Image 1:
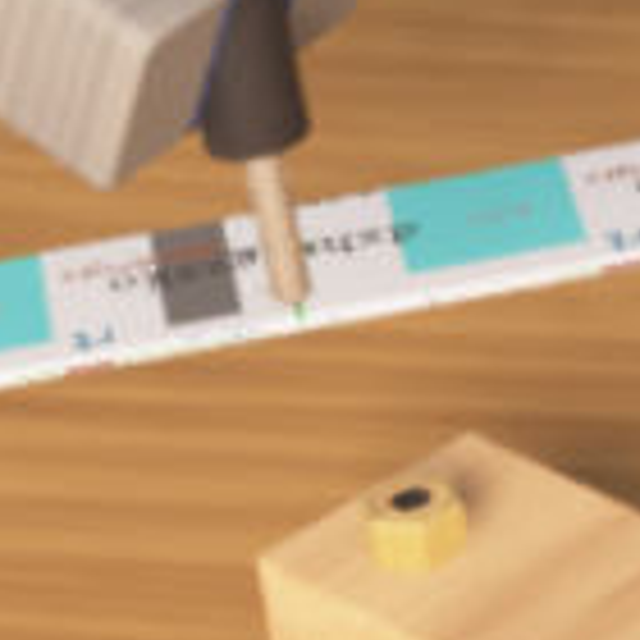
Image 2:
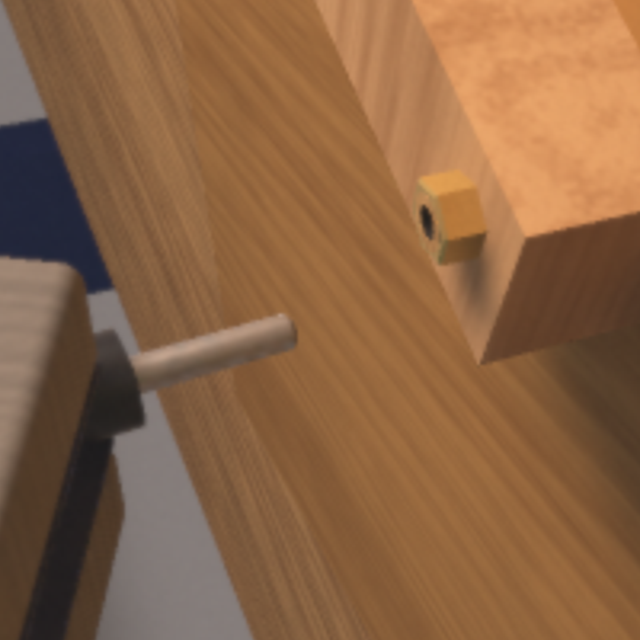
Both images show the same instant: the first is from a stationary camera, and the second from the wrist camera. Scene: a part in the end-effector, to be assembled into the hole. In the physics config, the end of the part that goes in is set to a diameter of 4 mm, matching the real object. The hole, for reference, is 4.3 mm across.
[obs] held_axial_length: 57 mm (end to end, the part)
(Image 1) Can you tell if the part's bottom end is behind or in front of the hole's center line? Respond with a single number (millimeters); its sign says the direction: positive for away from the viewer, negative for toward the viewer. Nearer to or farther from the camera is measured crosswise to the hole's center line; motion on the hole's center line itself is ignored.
7.4
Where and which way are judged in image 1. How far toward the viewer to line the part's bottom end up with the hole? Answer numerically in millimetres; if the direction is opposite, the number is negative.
7.4
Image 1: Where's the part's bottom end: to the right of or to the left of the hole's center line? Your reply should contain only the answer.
Left
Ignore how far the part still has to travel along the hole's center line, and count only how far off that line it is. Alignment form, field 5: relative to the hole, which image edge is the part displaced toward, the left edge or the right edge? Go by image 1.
Left edge
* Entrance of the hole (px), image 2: [427, 222]
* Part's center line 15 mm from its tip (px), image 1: [263, 163]
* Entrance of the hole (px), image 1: [411, 499]
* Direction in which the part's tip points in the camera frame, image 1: [0.15, 0.90, 0.41]
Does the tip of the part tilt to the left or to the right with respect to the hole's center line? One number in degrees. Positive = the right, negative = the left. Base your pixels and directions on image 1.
3
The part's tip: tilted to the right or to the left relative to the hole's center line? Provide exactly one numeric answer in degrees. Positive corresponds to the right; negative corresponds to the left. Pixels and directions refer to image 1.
3
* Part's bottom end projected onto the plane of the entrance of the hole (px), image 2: [465, 288]
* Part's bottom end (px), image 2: [293, 329]
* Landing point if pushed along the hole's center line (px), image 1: [322, 474]
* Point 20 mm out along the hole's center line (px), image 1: [383, 324]
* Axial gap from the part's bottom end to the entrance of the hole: 20.2 mm
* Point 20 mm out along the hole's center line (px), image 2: [261, 259]
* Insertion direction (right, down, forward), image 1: [0.09, 0.89, 0.44]
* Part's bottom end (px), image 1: [293, 298]
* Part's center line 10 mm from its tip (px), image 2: [203, 356]
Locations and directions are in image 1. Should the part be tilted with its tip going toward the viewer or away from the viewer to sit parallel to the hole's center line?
Away
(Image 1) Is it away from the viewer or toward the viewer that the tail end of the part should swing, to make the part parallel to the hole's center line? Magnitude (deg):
2° toward
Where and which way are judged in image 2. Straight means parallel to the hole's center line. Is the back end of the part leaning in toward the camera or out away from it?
toward
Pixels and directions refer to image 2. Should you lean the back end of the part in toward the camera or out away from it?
away
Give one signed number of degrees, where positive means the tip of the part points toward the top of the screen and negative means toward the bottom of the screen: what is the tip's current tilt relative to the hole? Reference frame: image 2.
2
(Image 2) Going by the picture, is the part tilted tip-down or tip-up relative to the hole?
tip-up
